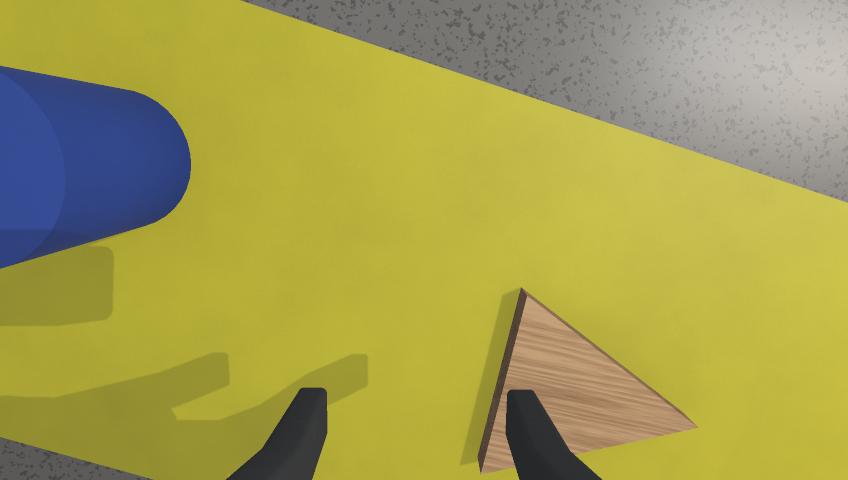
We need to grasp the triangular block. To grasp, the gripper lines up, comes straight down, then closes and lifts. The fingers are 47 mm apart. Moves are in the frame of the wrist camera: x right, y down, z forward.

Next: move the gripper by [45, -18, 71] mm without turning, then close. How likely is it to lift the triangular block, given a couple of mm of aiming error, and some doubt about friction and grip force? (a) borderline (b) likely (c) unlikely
a
